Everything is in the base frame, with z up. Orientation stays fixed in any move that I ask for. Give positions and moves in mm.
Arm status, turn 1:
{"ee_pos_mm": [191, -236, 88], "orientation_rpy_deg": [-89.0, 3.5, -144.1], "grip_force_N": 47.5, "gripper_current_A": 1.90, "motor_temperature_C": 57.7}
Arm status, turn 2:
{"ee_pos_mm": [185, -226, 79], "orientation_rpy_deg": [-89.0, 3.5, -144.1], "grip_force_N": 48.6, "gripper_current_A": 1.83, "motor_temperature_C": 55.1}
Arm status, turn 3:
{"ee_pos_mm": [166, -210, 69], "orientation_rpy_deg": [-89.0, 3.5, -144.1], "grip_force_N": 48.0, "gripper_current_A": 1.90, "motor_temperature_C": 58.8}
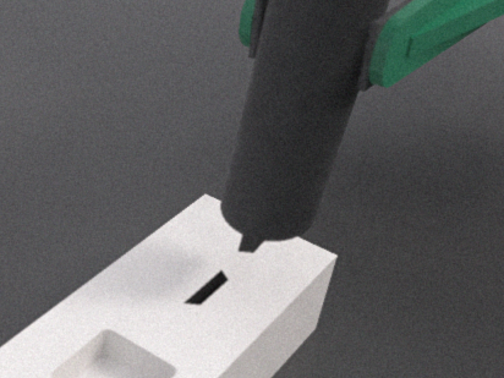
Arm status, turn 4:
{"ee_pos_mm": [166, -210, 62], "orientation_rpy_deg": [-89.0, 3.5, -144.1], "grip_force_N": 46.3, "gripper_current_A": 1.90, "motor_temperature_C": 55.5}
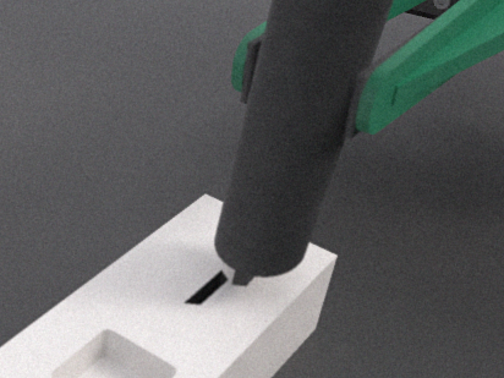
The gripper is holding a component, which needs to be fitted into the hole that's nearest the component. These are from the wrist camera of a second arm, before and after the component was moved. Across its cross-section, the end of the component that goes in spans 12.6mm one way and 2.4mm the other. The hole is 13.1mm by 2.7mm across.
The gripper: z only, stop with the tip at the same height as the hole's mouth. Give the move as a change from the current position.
[0, 0, -2]
